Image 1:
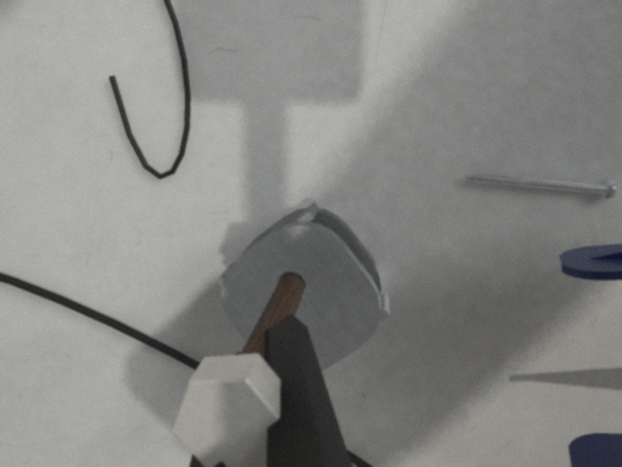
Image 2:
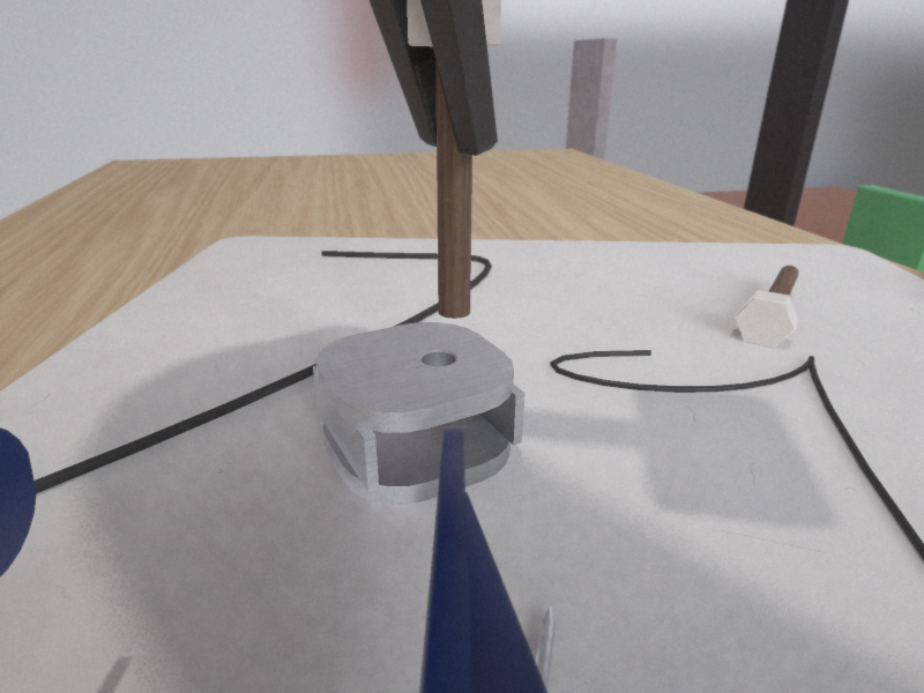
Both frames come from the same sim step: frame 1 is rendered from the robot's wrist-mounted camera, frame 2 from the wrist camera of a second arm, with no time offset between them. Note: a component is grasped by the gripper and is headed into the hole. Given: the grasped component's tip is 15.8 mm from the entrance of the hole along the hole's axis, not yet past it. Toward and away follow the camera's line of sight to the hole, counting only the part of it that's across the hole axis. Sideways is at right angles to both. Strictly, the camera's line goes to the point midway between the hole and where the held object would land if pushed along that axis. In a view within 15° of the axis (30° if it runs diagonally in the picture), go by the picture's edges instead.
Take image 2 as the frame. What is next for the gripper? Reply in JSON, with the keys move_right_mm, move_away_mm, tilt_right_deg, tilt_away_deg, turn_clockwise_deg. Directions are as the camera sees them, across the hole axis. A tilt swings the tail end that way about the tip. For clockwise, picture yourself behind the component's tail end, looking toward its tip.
{"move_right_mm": -4.5, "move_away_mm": 3.5, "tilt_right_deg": 0, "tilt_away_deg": 0, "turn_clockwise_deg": 0}
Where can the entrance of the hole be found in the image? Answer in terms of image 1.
(290, 286)
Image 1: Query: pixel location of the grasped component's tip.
(290, 288)
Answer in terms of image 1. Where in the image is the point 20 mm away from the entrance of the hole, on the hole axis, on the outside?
(280, 307)
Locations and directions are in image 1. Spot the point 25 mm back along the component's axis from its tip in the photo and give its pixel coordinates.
(276, 319)
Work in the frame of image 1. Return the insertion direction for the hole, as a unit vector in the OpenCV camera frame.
[0.13, -0.27, 0.96]
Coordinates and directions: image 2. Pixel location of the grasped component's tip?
(454, 312)
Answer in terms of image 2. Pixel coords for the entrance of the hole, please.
(438, 357)
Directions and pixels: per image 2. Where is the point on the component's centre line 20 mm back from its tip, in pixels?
(454, 241)
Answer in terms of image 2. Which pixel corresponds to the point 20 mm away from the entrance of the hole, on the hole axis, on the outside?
(437, 293)
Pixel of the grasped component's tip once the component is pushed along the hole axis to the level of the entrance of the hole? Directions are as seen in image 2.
(454, 363)
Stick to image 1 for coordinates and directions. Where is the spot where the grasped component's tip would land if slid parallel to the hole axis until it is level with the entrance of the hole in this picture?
(298, 272)
